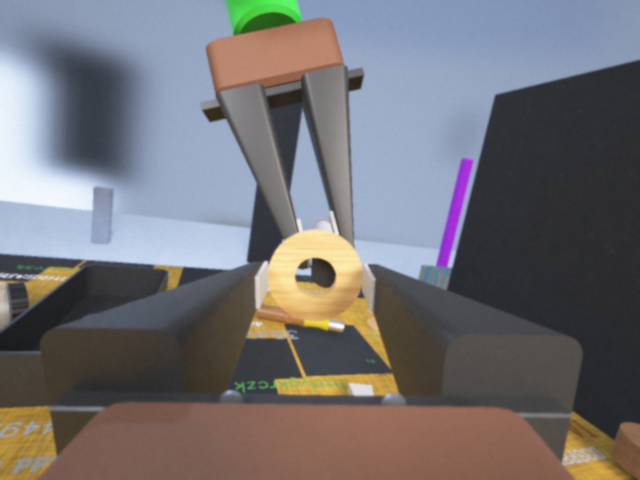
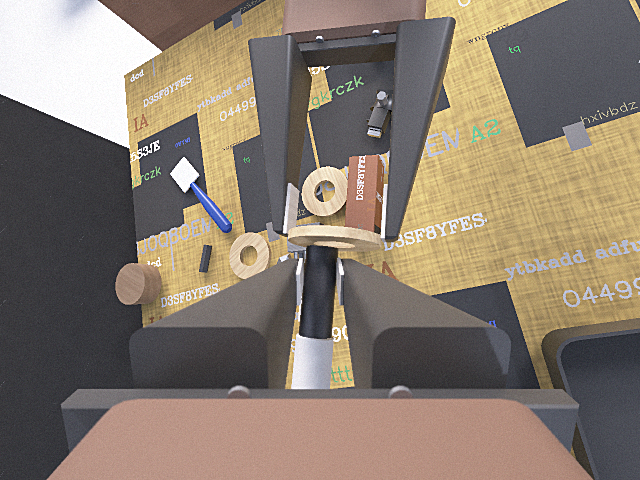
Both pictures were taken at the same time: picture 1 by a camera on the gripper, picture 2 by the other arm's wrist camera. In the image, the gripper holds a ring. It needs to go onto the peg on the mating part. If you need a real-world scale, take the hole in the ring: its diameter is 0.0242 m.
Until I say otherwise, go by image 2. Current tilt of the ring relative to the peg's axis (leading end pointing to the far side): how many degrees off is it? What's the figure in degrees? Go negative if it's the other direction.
-3
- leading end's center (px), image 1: (315,274)
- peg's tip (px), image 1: (326,272)
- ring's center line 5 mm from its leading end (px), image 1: (315,277)
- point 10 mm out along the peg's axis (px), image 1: (327,277)
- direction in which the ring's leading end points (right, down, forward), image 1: [-0.02, -0.23, 0.97]
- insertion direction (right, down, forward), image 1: [-0.01, -0.19, 0.98]
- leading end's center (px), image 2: (334,244)
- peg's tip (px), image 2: (322,247)
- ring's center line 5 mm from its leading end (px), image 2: (334,236)
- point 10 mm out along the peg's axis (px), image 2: (323,230)
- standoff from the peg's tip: 1.9 mm
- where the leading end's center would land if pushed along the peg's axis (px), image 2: (333,248)
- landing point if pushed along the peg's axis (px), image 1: (315,273)

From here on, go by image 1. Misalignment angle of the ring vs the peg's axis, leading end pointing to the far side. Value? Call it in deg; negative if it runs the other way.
-2

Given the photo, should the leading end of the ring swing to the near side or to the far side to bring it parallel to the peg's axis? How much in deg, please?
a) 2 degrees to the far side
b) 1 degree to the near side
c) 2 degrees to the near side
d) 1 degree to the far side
a
